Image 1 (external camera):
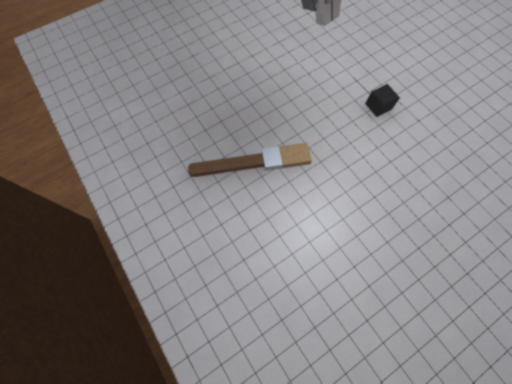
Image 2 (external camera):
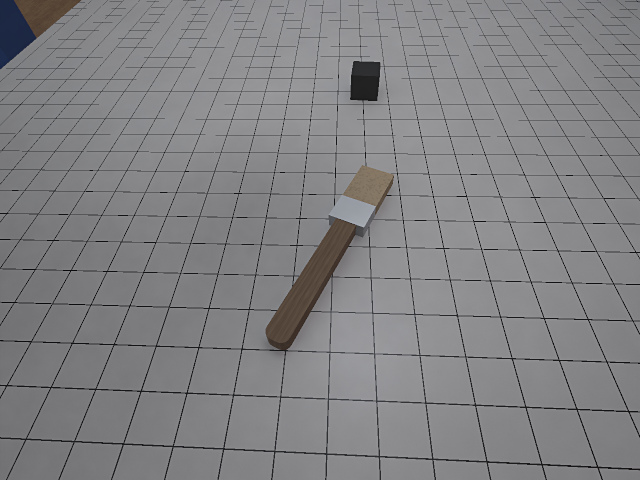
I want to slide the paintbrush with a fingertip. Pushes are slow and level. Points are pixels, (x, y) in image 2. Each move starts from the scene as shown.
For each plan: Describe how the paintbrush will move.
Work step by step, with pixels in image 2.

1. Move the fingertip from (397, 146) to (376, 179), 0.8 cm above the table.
Center of mass: (341, 234)
The line of the push goes through the center of mass.
That leaves almost no lever to turn it.
Answer: It slides along with almost no turn.

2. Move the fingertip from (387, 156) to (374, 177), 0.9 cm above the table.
Center of mass: (341, 234)
The line of the push goes through the center of mass.
That leaves almost no lever to turn it.
Answer: It slides along with almost no turn.
